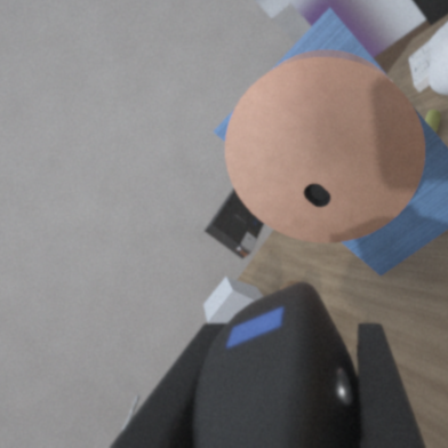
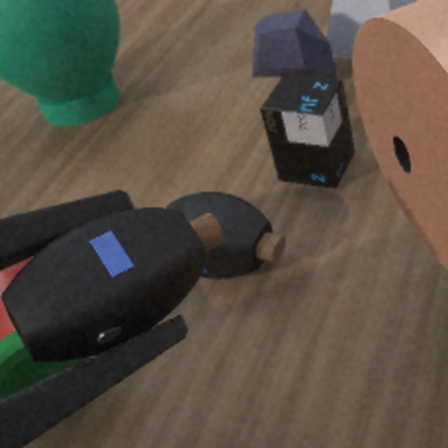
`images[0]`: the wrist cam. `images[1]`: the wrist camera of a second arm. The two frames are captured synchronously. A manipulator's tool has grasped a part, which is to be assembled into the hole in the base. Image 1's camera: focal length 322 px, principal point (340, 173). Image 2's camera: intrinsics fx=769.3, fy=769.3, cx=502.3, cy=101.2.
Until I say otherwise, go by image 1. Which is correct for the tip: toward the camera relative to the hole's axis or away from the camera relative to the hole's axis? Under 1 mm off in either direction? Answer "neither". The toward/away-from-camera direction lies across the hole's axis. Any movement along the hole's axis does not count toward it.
Away
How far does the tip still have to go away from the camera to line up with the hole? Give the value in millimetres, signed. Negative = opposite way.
-1.9
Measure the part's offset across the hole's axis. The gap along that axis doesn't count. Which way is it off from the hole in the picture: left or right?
Left
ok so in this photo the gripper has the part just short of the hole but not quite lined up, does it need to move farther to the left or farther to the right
farther to the right
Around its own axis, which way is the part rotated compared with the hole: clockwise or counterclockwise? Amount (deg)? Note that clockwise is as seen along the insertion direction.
20° clockwise
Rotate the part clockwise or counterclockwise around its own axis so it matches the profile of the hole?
Counterclockwise
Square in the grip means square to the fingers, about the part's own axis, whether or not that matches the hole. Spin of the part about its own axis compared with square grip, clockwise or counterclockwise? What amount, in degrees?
23° counterclockwise
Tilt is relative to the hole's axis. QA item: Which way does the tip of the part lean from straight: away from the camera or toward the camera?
The tip leans 10° away from the camera.
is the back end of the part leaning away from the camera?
no
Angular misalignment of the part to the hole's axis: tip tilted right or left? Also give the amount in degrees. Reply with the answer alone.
1° left
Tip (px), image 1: (295, 295)
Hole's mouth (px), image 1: (317, 195)
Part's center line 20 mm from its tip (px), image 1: (287, 365)
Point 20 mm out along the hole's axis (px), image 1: (314, 226)
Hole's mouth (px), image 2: (402, 154)
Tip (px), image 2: (215, 228)
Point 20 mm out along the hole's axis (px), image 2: (329, 188)
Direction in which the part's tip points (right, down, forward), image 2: [0.70, -0.37, 0.61]
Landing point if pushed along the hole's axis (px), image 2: (395, 145)
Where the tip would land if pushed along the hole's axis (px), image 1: (309, 199)
